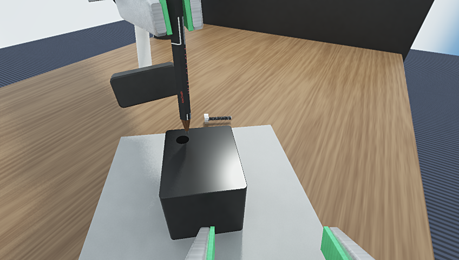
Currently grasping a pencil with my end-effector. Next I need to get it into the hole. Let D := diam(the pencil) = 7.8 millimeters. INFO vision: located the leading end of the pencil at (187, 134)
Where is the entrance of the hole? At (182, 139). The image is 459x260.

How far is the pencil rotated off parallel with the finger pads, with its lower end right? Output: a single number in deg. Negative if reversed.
-5

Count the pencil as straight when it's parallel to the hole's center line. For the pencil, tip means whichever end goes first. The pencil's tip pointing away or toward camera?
away

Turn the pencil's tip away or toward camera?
toward

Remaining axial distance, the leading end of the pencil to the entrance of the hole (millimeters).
4.3 mm

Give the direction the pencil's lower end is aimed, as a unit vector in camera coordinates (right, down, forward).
[-0.04, 0.76, 0.65]

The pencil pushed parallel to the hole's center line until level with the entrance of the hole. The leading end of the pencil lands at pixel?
(187, 139)

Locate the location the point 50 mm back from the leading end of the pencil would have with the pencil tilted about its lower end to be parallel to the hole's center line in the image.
(178, 61)
